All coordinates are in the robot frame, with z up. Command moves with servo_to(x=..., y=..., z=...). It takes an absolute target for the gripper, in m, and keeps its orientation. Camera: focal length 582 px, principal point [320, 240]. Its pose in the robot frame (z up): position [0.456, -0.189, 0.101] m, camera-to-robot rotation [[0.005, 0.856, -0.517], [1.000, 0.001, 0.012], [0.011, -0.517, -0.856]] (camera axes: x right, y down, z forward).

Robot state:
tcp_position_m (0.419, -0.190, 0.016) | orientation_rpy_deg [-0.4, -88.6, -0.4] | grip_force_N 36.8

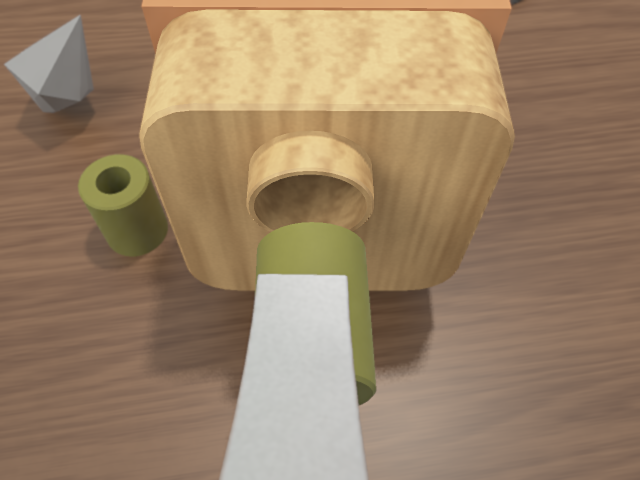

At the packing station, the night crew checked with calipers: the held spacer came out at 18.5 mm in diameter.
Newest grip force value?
36.8 N
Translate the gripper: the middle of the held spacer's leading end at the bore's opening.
servo_to(x=0.410, y=-0.190, z=0.016)
